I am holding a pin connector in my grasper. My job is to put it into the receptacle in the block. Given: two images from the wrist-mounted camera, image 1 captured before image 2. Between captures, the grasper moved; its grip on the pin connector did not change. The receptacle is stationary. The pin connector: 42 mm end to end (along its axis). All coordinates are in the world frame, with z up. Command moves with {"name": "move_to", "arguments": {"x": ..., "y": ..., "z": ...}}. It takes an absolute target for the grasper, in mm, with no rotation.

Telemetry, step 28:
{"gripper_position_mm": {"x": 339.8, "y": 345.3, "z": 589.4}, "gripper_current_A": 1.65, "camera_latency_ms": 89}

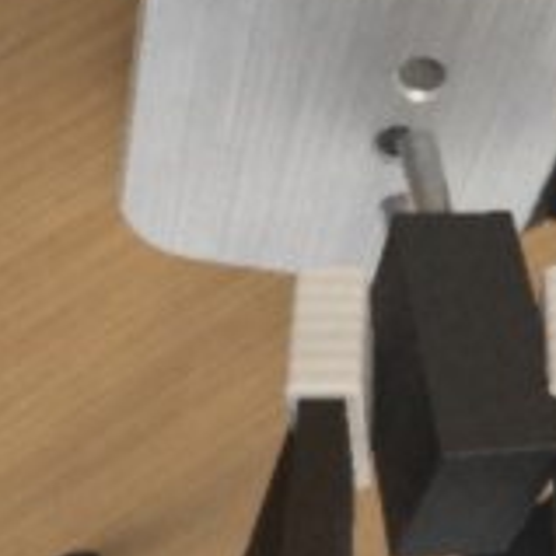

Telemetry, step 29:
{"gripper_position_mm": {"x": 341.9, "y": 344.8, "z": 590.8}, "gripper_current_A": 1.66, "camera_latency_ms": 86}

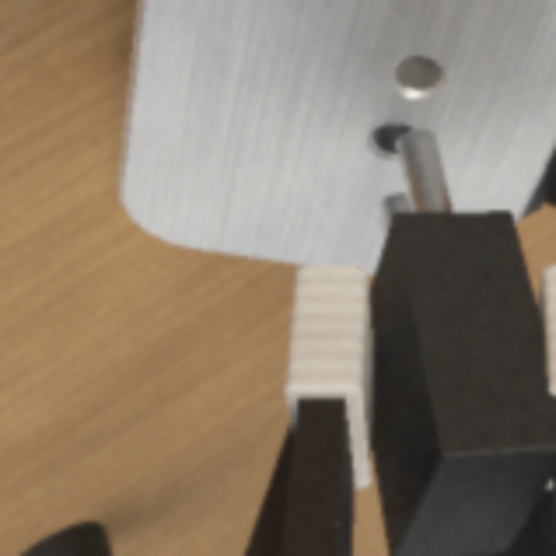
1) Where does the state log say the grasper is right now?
{"x": 341.9, "y": 344.8, "z": 590.8}
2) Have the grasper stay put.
{"name": "move_to", "arguments": {"x": 341.9, "y": 344.8, "z": 590.8}}
